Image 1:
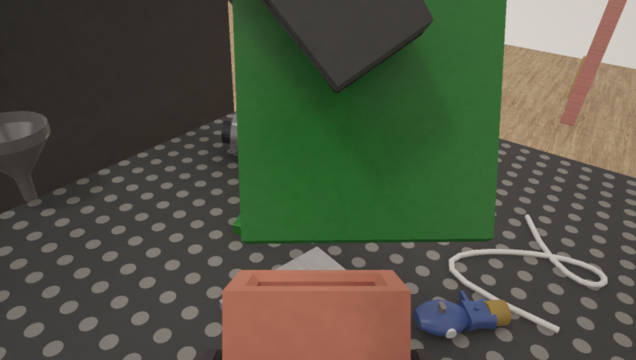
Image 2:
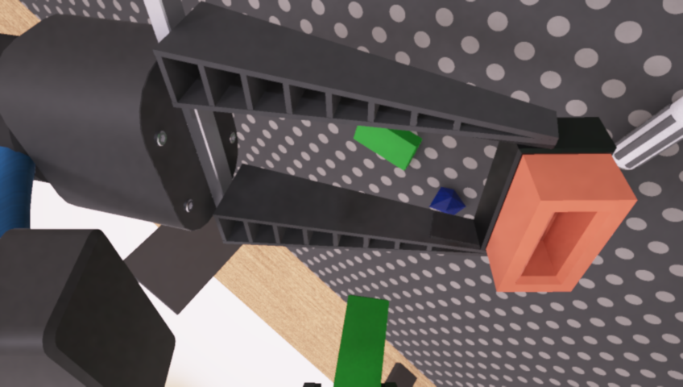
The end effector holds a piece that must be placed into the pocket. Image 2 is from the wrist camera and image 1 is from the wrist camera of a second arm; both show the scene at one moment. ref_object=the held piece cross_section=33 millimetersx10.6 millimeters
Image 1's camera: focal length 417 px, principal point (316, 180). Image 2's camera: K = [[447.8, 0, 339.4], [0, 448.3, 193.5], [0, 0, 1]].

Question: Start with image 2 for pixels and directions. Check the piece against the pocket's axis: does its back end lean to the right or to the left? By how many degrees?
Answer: Left, 8.4°

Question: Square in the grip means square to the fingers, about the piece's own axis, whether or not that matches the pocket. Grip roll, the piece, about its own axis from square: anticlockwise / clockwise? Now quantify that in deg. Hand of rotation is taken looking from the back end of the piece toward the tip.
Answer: 0.0°

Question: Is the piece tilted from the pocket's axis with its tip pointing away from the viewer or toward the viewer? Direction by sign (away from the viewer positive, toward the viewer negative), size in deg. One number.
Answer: 3.0

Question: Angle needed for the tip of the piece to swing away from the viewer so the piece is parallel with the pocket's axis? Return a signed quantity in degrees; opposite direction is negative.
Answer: -3.0
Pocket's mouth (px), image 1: (316, 279)
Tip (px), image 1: (362, 233)
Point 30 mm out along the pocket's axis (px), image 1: (316, 172)
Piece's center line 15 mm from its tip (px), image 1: (363, 127)
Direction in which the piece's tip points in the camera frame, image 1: [0.01, 0.99, 0.15]
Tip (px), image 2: (367, 325)
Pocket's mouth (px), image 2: (557, 252)
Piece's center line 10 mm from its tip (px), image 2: (362, 359)
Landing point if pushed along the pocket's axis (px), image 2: (365, 265)

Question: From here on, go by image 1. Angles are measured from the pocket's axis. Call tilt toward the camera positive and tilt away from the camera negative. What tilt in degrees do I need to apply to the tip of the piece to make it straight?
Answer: +8.9°

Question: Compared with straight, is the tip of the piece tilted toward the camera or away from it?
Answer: The tip is tilted 8.9° away from the camera.

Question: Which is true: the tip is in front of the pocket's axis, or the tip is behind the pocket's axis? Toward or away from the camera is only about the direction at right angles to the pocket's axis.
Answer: In front

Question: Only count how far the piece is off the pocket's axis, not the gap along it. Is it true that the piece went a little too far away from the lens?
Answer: No
